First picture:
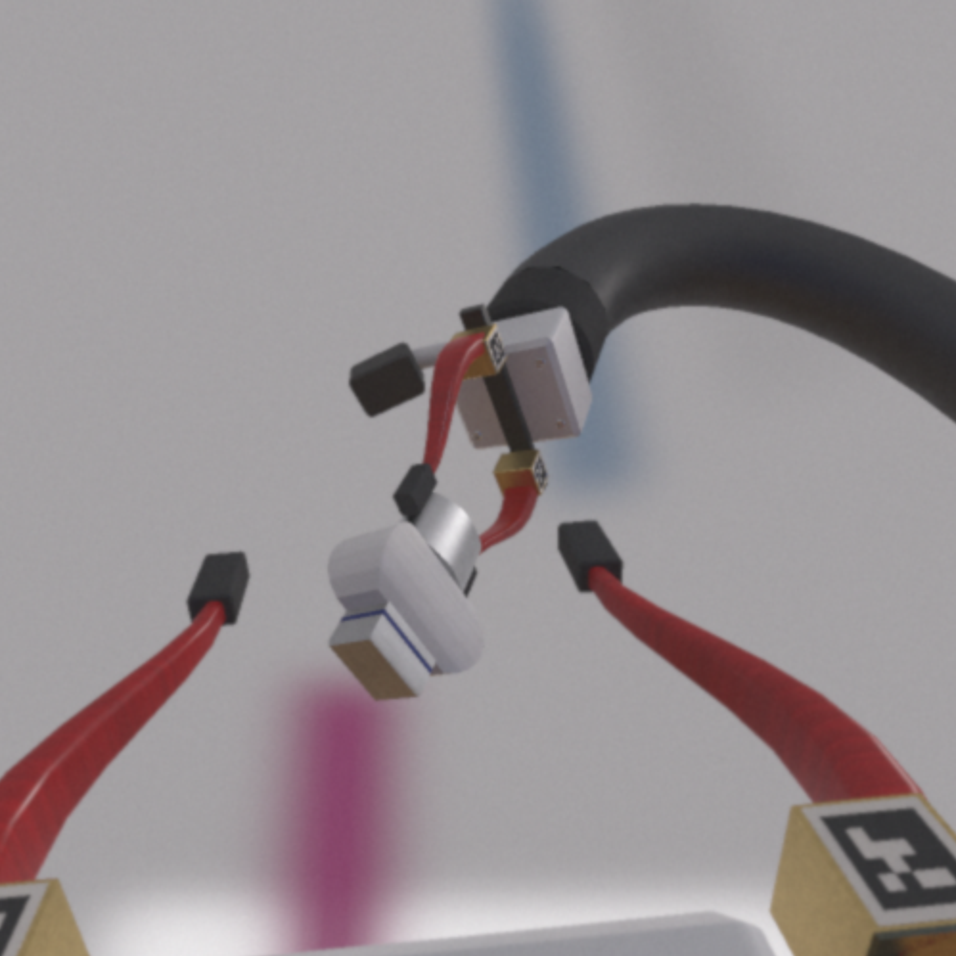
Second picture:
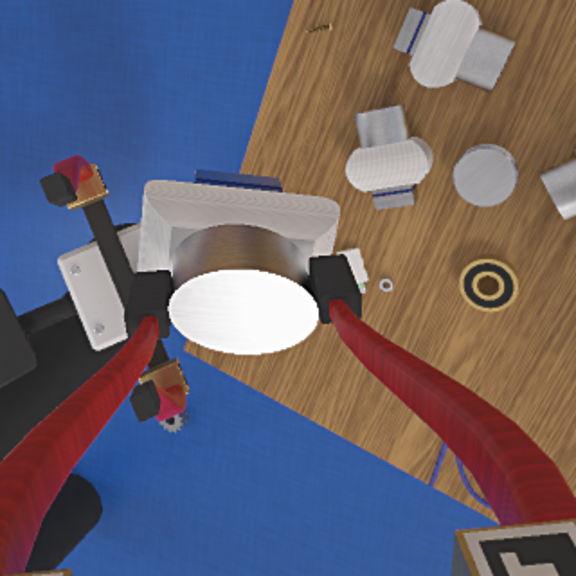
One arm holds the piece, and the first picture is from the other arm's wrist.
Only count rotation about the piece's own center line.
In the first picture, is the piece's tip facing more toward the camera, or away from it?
toward
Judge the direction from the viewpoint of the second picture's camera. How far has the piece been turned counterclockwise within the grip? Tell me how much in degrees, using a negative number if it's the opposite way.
-12
